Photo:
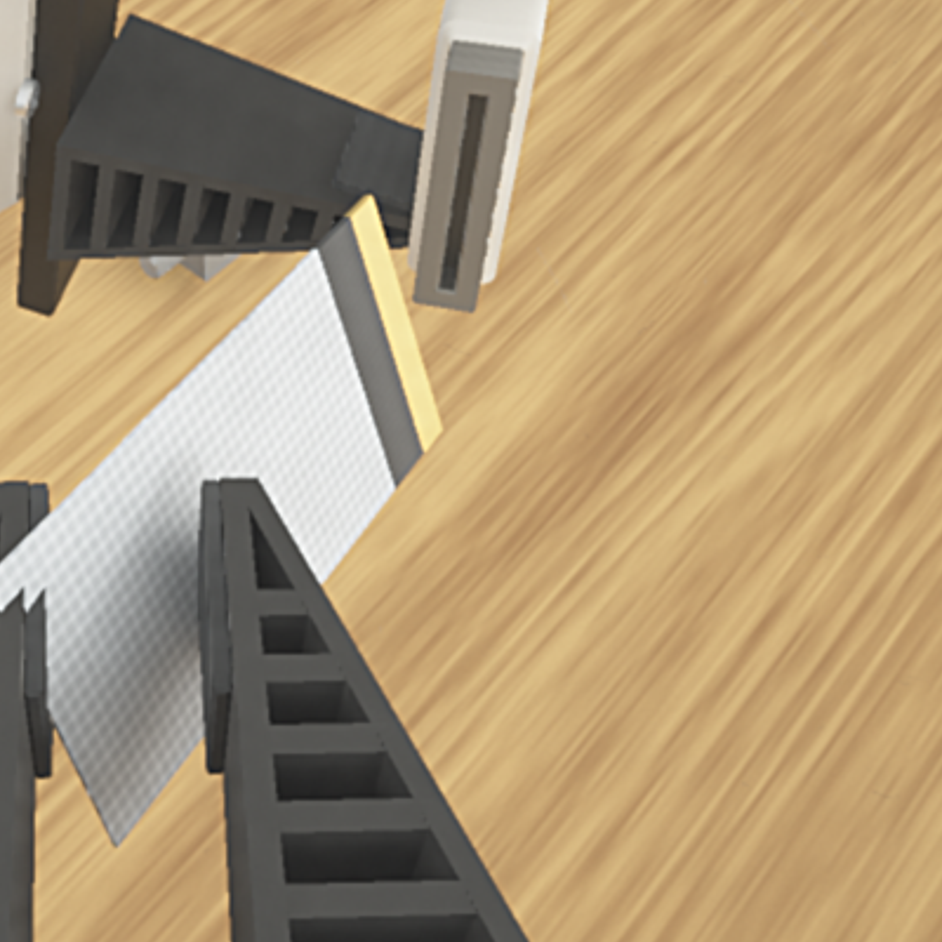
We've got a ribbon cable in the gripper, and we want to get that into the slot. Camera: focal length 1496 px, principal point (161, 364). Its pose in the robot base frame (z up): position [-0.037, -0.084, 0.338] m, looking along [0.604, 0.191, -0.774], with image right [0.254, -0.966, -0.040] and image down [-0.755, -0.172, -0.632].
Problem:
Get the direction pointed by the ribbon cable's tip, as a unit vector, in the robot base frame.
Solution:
[0.93, -0.33, -0.15]
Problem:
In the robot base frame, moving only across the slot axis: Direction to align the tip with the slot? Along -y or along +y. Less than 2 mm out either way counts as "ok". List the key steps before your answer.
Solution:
Move right ≈ 3.1 mm, along [0.00, -1.00, -0.04]
Move to the far side ≈ 1.9 mm, along [-0.04, 0.04, -1.00]
y: 3.1 × -1.0 + 1.9 × 0.04 = -3.0 mm
Answer: -y
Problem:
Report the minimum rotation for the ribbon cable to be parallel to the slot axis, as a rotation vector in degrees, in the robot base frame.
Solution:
[1, -7, 19]
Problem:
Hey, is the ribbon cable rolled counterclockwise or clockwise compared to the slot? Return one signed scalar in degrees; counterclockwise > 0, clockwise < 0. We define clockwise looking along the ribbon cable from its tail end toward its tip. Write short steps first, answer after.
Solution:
Across its tip, its midline runs from (369, 199) to (438, 426)
Matched to the slot, that would run from (423, 209) to (388, 412)
So it's rolled about 25° counterclockwise
Answer: 25
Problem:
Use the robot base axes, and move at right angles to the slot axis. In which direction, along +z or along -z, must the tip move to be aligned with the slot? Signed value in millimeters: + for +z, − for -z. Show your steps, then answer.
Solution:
Move right ≈ 3.1 mm, along [0.00, -1.00, -0.04]
Move to the far side ≈ 1.9 mm, along [-0.04, 0.04, -1.00]
z: 3.1 × -0.04 + 1.9 × -1.0 = -2.0 mm
Answer: -2.0
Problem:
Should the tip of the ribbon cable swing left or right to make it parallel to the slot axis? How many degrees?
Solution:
left, 19°
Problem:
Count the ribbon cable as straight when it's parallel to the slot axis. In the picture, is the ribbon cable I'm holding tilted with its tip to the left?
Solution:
No
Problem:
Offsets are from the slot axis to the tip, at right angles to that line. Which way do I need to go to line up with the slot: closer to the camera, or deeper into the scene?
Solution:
Deeper into the scene.
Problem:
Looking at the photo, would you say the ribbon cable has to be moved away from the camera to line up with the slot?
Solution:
Yes
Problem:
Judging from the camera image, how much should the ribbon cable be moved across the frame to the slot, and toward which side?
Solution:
3.1 mm toward the right
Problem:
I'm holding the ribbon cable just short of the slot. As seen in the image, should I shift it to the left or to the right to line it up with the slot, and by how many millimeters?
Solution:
To the right, 3.1 mm
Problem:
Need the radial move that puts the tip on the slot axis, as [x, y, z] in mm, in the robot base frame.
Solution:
[-0.1, -3.0, -2.1]
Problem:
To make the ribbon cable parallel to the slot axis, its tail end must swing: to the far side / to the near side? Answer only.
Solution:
far side
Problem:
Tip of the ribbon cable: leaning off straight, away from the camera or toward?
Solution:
Away
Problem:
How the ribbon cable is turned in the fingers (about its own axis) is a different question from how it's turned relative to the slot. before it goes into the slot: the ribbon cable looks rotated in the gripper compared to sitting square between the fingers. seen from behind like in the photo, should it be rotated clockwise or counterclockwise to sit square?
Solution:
clockwise
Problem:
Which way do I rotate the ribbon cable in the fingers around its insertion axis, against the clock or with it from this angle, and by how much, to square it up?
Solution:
With the clock, 24°
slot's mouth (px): (460, 200)
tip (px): (405, 317)
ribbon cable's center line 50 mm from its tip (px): (104, 664)
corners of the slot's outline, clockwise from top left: (468, 95), (487, 98), (453, 293), (437, 290)
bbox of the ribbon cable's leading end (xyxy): [366, 199, 441, 426]
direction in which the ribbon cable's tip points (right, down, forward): [0.56, -0.55, 0.62]
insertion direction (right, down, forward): [0.26, -0.73, 0.64]
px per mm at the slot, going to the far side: 7.1
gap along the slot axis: 20.3 mm
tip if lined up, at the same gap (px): (434, 337)
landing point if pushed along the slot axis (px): (434, 181)
